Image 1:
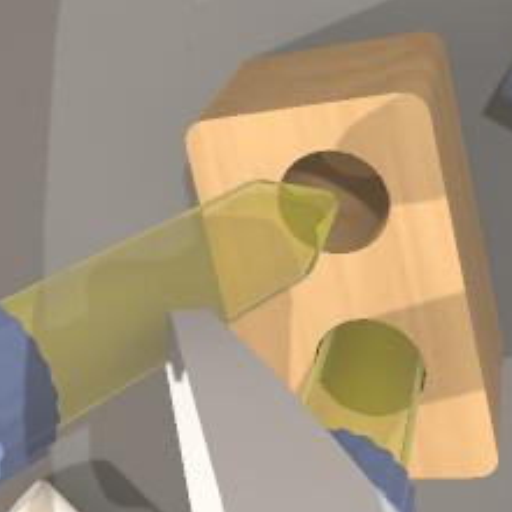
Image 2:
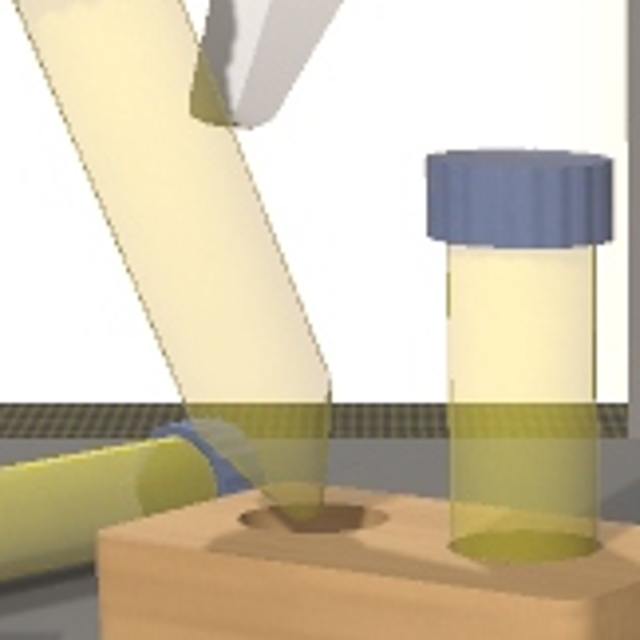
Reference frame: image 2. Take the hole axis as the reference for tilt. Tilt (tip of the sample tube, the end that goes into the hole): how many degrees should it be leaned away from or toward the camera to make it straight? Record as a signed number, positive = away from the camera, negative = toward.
-17°
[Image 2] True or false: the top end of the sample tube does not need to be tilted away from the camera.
False
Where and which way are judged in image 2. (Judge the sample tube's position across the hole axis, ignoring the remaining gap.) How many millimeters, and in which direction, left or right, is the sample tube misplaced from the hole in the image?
0.9 mm, left
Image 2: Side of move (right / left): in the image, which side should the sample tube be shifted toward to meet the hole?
Right
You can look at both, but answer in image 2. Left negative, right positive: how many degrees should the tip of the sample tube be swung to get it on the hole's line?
-18°
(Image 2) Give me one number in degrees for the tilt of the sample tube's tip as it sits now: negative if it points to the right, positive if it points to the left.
-18°
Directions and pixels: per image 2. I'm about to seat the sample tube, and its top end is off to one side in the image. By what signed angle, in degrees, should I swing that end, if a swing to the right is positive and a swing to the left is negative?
18°
